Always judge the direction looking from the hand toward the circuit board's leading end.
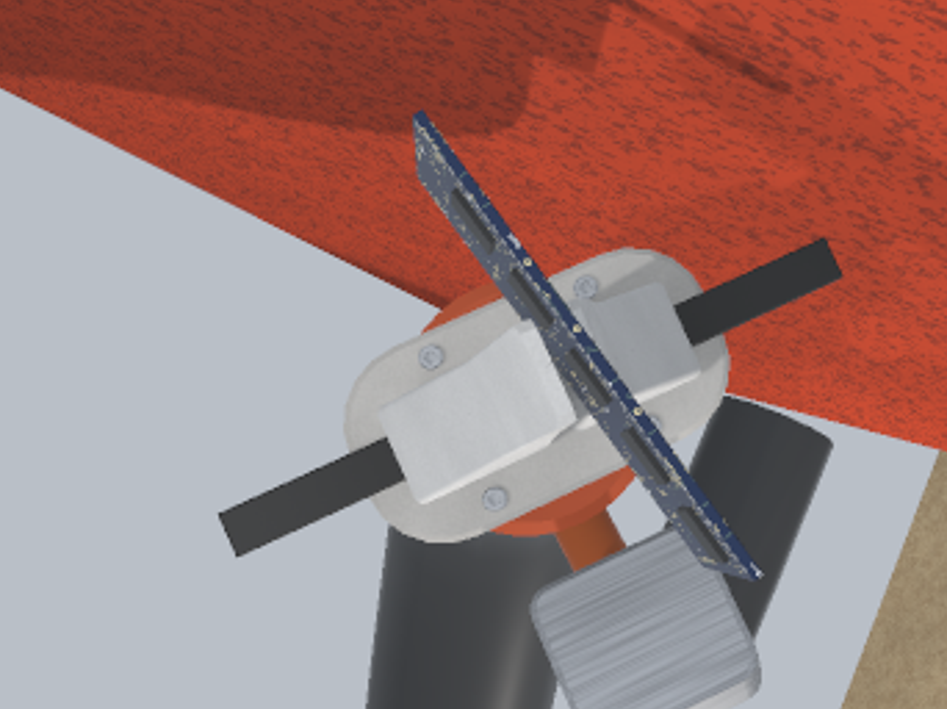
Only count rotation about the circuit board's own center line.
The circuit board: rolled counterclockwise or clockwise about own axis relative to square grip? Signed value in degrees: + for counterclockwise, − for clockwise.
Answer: -12

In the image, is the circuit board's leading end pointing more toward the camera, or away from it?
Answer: toward

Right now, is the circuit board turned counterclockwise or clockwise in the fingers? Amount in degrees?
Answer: clockwise, 12 degrees
